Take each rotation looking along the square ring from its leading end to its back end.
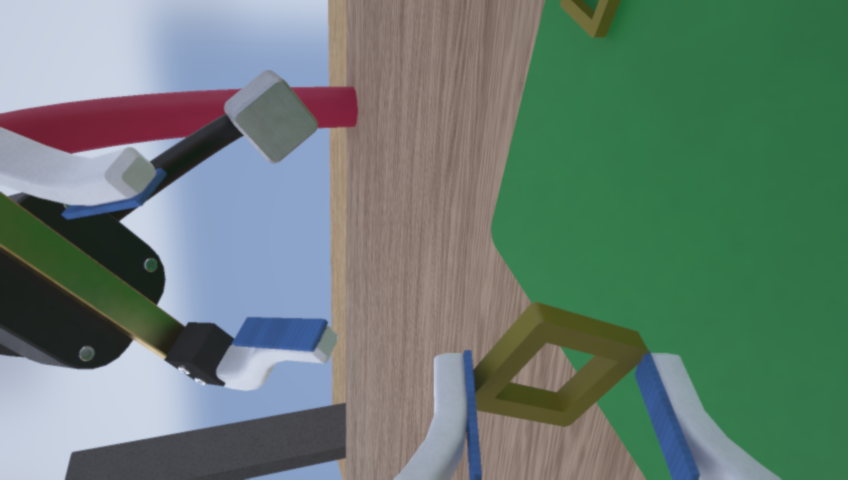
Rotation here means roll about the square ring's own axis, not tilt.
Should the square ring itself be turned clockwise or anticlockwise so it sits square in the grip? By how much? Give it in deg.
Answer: 28° clockwise
